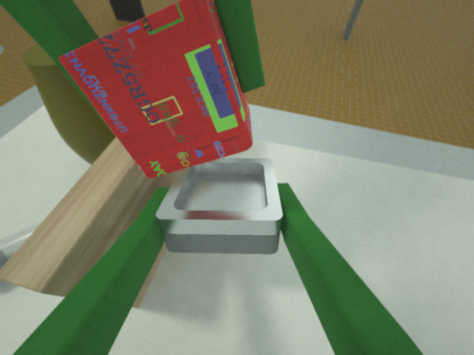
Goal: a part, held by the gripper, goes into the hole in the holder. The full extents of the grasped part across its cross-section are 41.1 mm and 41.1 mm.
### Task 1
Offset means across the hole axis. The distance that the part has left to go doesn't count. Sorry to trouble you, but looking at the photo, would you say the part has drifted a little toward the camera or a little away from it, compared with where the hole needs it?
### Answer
toward

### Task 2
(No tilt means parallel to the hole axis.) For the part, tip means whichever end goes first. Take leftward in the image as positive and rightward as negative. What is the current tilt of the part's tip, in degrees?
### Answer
-17.3°

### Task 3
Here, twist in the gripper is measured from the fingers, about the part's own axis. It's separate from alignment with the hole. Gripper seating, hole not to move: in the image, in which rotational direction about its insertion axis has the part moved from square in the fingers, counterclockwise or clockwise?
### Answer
Clockwise

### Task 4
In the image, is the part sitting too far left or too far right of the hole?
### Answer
Left
